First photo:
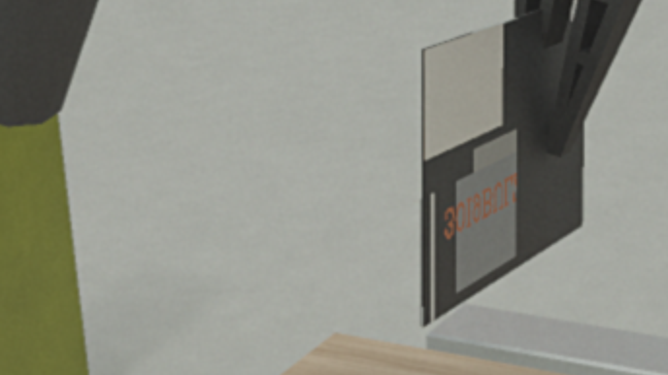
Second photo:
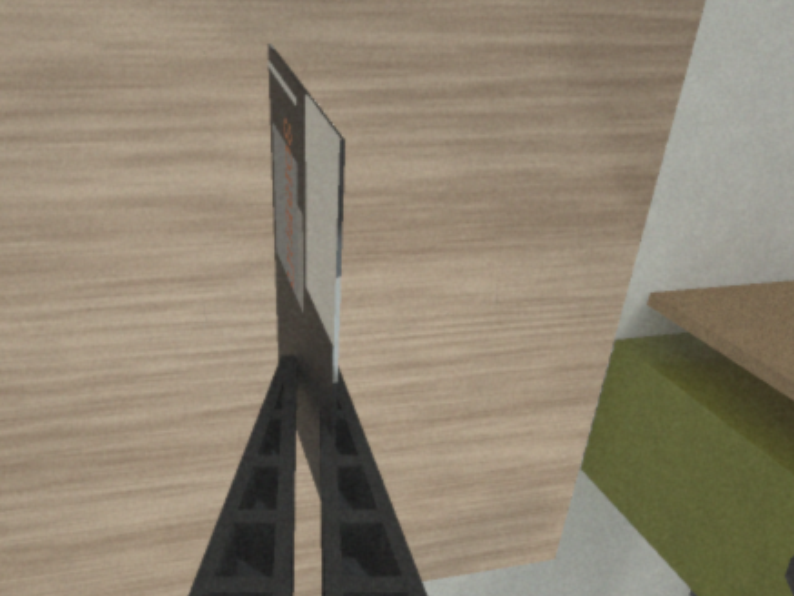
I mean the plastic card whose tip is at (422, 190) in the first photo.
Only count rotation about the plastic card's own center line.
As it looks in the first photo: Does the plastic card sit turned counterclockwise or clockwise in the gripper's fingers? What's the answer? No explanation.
counterclockwise

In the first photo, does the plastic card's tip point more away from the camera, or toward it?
toward

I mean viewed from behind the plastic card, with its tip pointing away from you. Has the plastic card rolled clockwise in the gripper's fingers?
yes

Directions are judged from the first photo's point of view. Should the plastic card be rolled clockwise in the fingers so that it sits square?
yes

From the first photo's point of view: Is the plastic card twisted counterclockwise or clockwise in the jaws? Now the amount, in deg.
counterclockwise, 14°
